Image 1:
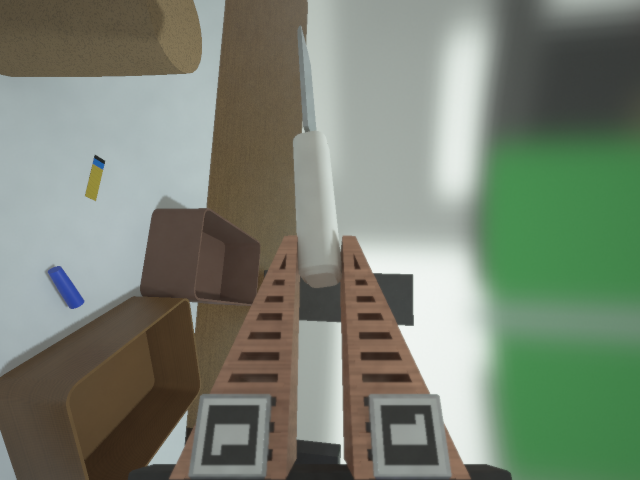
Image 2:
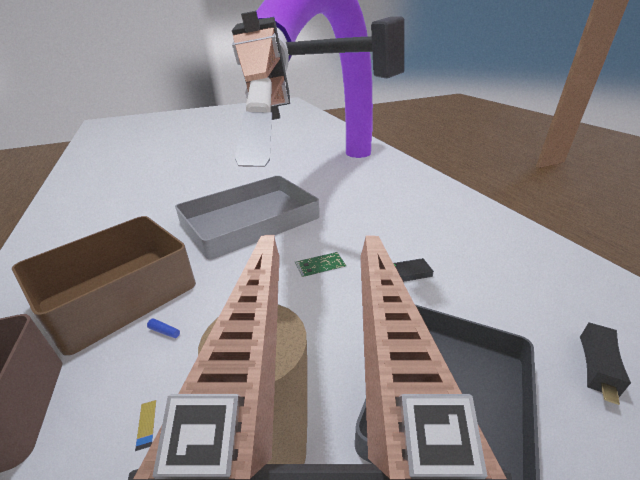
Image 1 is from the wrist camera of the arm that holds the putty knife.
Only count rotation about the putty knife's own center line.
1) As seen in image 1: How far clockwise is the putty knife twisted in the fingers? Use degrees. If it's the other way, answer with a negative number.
-12
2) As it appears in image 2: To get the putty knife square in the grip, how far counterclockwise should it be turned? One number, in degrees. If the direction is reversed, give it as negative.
+12
